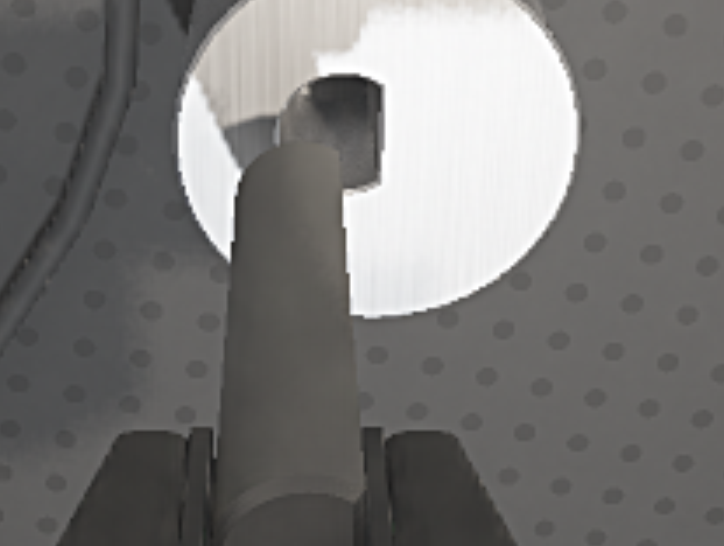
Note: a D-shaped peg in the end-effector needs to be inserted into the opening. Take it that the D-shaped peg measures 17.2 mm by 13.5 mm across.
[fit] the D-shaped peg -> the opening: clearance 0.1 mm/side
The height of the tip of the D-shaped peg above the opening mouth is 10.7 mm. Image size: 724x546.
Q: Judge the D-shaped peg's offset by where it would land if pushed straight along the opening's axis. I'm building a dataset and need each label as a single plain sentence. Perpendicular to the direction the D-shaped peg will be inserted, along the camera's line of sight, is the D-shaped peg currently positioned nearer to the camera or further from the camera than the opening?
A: It is positioned further from the camera.

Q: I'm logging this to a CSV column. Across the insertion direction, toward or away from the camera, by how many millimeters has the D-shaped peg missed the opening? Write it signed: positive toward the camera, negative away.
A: -3.5

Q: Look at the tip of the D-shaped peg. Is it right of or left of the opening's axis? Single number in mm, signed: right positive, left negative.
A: -6.1

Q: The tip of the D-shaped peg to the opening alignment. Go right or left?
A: right

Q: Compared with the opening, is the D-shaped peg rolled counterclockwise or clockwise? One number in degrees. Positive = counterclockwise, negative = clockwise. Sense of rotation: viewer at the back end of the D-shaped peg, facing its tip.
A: 0
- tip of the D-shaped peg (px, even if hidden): [300, 197]
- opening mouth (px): [343, 135]
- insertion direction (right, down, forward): [0.00, -0.41, 0.91]
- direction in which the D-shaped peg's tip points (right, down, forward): [0.00, -0.41, 0.91]
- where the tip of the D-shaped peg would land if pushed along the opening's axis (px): [299, 161]
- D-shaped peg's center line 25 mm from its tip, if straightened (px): [303, 300]
